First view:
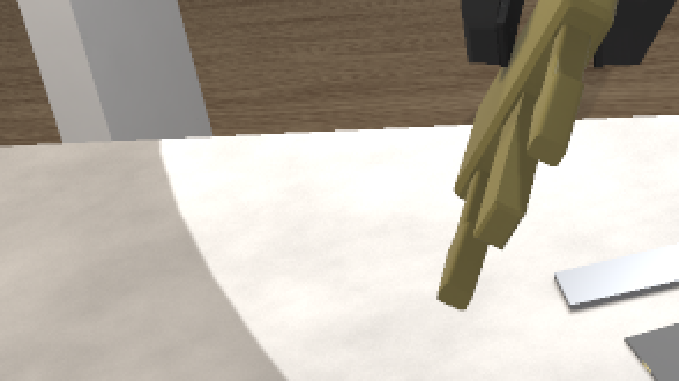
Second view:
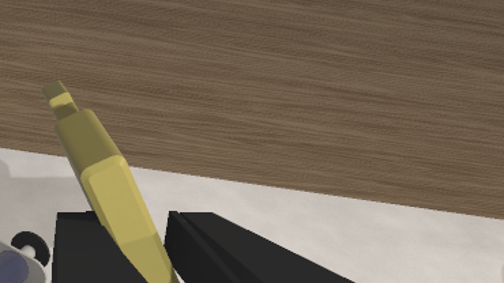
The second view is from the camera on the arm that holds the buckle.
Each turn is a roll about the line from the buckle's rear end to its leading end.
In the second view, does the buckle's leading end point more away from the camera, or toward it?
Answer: Away
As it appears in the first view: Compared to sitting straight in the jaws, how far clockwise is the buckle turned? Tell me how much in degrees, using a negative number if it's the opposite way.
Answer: 29
